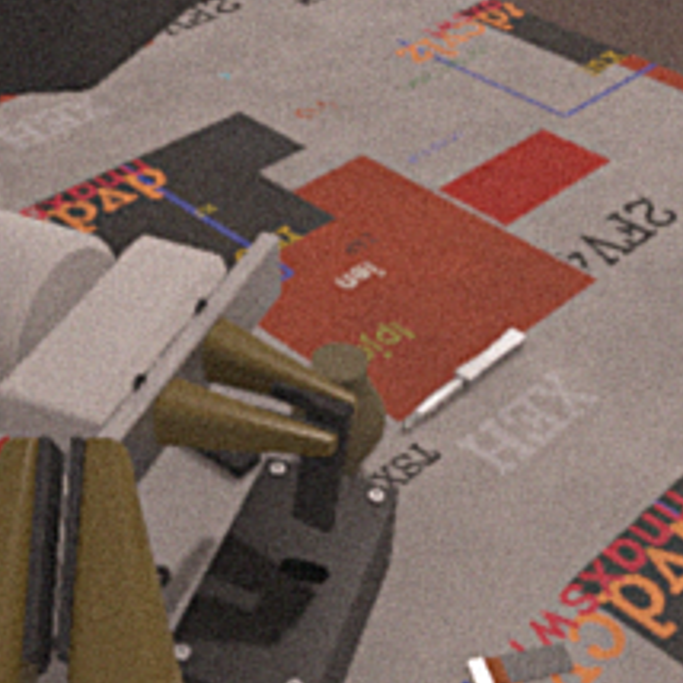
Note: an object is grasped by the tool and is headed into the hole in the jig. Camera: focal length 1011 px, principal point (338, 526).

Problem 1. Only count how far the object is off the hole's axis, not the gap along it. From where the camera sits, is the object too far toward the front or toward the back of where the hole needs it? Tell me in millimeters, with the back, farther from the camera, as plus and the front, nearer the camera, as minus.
+4 mm
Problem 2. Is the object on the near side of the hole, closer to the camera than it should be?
No
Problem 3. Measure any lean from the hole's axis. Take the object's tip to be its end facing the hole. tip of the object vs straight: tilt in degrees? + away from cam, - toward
-18°
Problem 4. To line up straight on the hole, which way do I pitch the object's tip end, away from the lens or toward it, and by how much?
Away from the lens, 18°
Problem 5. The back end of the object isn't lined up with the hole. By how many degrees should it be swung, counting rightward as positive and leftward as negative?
-7°
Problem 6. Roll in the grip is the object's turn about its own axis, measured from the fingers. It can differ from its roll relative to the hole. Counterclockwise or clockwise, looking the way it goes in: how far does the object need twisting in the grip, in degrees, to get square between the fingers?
counterclockwise, 15 degrees
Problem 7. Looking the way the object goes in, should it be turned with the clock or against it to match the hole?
Against it
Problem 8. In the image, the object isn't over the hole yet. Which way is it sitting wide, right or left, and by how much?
Right, 2 mm
